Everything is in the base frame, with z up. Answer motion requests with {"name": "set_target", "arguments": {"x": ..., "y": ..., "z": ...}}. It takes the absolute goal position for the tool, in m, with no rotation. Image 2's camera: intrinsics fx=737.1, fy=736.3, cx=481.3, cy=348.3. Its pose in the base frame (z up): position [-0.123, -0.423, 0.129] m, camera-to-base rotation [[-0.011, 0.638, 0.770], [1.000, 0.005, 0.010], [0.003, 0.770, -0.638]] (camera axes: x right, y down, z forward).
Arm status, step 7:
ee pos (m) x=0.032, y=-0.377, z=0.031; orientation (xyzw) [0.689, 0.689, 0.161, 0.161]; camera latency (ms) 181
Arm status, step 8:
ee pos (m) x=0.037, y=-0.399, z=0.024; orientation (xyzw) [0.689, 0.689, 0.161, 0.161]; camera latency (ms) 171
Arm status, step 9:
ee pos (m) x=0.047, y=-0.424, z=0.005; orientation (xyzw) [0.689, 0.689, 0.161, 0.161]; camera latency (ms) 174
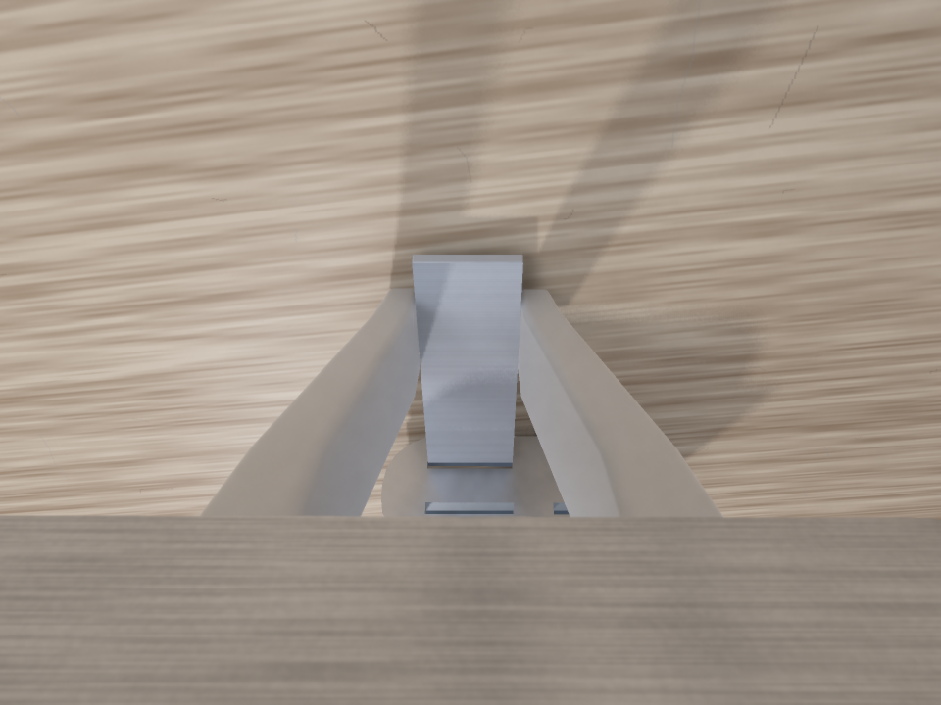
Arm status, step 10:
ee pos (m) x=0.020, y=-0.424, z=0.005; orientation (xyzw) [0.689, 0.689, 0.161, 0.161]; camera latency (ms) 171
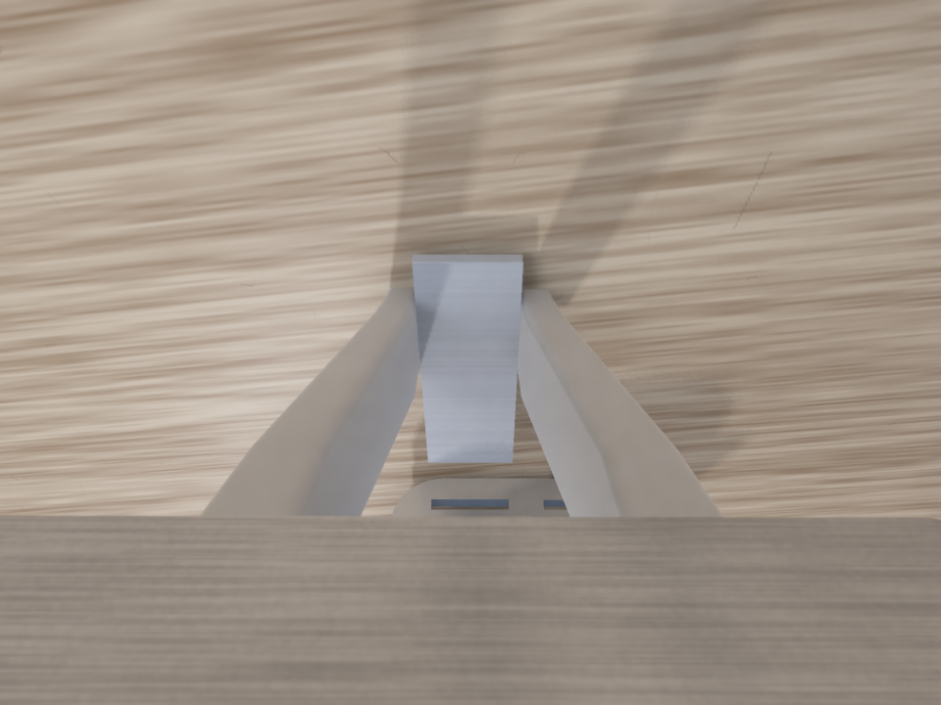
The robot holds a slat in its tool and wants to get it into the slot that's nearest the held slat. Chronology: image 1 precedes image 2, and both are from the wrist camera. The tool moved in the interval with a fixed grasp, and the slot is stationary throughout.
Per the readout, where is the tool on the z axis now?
0.005 m

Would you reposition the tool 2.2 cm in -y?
{"name": "set_target", "arguments": {"x": 0.020, "y": -0.446, "z": 0.005}}

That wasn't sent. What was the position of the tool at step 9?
x=0.047, y=-0.424, z=0.005
